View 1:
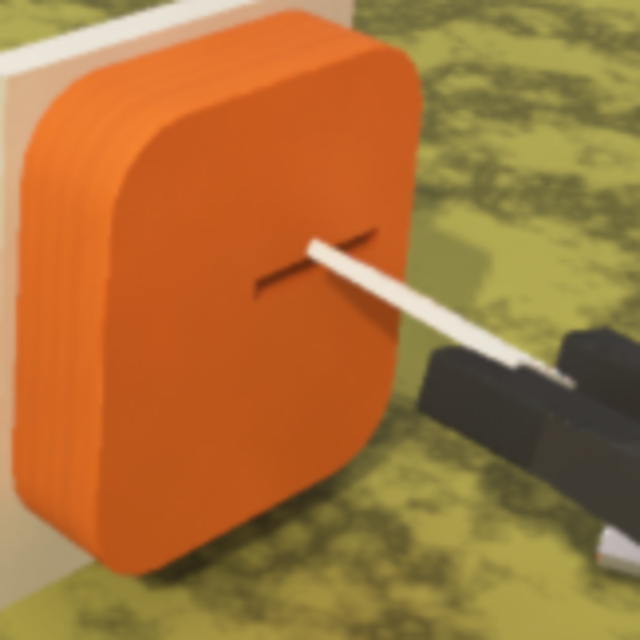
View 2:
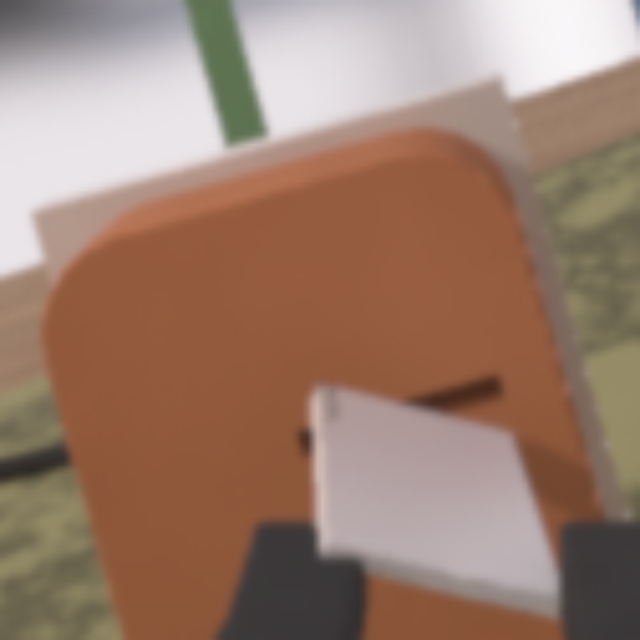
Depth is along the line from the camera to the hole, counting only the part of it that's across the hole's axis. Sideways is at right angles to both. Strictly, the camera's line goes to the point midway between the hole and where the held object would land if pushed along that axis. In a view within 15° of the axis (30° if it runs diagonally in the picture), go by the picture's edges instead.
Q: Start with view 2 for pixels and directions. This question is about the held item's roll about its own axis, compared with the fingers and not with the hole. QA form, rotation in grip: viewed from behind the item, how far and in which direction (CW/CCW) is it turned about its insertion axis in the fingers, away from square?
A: 19° CW
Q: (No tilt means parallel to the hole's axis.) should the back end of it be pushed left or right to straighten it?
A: left
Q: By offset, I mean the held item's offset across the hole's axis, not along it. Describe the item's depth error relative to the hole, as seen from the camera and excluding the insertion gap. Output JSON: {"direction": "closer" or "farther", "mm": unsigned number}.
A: {"direction": "closer", "mm": 1.4}
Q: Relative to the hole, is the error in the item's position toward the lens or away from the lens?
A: Toward the lens
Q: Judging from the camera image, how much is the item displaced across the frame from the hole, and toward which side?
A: 1.3 mm toward the right
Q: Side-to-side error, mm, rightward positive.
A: 1.3 mm
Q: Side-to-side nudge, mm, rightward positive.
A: -1.3 mm
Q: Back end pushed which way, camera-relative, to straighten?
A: Toward the camera.
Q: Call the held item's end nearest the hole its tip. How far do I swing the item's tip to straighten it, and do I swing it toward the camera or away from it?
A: 4°, away from the camera
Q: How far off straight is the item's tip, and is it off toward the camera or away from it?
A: 4°, toward the camera
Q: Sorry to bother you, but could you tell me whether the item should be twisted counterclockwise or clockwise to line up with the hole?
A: Counterclockwise
